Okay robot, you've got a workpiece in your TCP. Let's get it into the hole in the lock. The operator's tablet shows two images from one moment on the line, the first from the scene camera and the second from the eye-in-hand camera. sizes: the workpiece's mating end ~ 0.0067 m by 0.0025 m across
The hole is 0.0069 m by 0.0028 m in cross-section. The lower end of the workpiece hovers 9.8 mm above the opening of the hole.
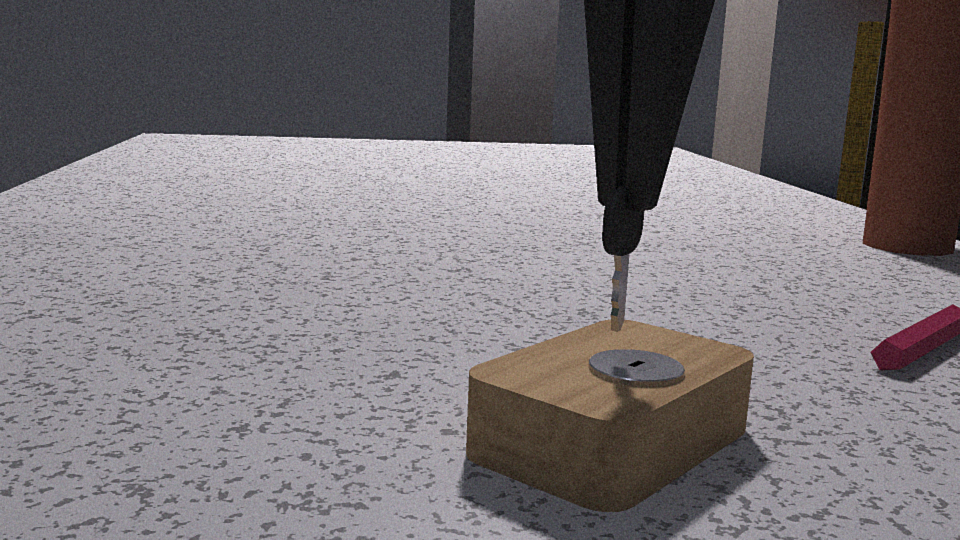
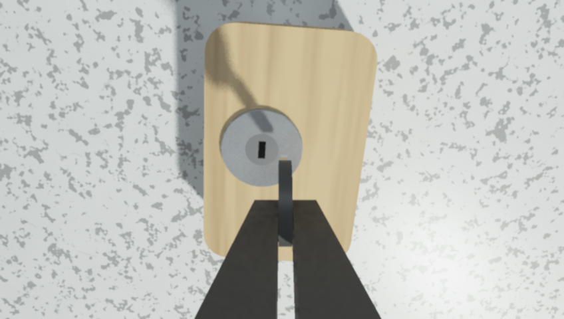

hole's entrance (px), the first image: (636, 363)
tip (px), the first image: (615, 330)
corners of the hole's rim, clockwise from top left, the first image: (627, 365), (638, 360), (645, 362), (634, 367)
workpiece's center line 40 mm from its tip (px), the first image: (624, 211)
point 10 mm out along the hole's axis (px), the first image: (638, 334)
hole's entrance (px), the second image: (261, 149)
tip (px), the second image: (283, 157)
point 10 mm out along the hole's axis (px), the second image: (260, 158)
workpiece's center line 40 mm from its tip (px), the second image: (285, 207)
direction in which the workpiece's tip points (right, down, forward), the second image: [0.00, -0.34, 0.94]
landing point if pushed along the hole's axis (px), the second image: (283, 148)
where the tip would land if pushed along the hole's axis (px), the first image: (613, 358)
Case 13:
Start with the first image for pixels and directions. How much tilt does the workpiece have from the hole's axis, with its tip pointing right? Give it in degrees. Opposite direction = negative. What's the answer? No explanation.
0
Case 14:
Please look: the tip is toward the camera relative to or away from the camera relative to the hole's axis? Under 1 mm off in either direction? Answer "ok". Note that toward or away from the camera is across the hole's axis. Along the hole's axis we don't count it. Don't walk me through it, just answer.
away
